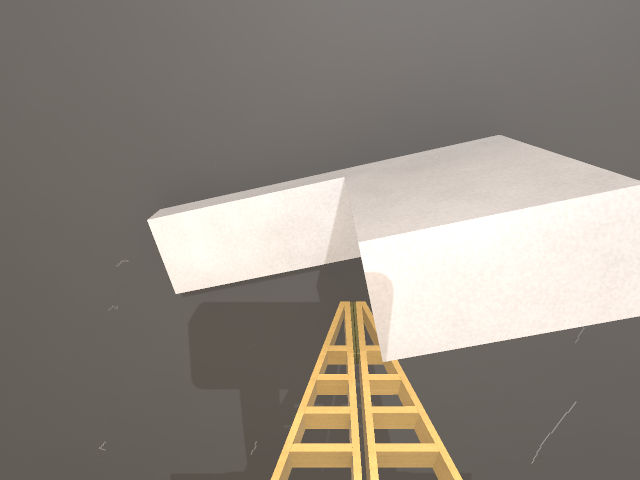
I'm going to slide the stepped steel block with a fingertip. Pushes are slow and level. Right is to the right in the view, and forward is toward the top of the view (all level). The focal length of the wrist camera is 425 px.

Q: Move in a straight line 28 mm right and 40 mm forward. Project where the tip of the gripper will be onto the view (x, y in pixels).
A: (437, 202)

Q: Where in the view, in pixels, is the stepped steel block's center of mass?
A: (411, 225)

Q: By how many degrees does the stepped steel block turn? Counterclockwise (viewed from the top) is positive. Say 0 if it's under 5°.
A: 7

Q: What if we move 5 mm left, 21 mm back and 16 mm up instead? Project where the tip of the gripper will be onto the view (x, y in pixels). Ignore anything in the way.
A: (339, 383)

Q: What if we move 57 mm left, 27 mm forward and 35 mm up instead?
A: (153, 283)
